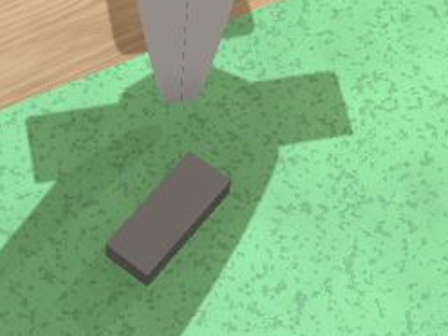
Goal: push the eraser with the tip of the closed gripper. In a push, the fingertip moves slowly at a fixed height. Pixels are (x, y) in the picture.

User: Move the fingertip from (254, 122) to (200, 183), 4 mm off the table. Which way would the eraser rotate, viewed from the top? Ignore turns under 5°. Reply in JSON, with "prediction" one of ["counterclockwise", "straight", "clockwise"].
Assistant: {"prediction": "straight"}
